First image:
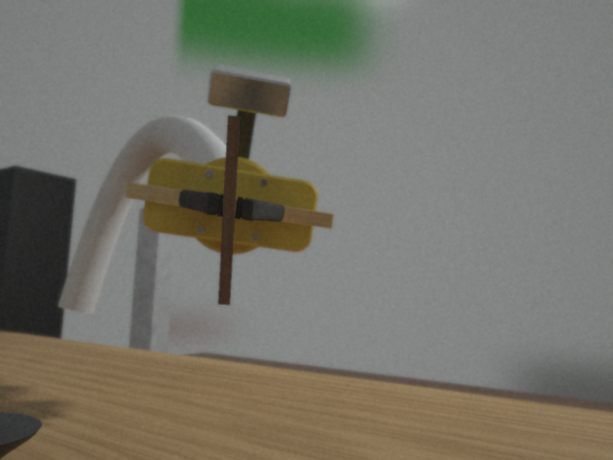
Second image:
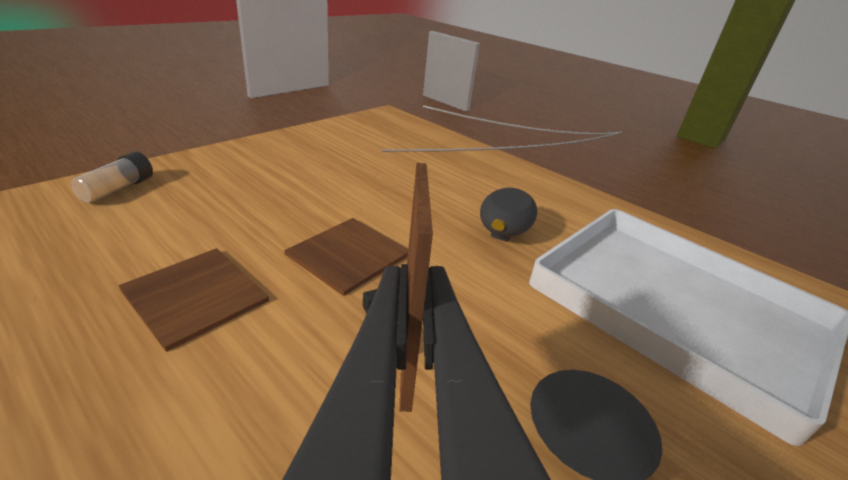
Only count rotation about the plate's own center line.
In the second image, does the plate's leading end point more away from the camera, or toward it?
away
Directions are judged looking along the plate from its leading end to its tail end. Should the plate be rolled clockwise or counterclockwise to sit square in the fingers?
clockwise
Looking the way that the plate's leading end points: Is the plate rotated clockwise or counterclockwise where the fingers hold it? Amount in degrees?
5 degrees clockwise
